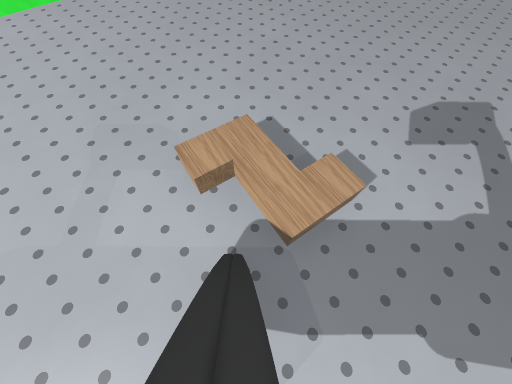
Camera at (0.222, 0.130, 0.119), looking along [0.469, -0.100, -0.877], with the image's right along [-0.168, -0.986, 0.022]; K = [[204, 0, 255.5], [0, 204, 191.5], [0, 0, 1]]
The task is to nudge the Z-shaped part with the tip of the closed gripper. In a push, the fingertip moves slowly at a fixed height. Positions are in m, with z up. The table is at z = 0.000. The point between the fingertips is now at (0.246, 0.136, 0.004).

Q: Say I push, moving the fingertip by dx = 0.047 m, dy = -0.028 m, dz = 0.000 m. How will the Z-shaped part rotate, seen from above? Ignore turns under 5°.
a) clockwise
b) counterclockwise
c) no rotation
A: b

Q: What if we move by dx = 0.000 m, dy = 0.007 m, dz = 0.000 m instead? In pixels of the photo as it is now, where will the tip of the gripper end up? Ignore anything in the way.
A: (219, 258)

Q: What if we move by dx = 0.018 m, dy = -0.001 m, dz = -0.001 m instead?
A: (231, 225)
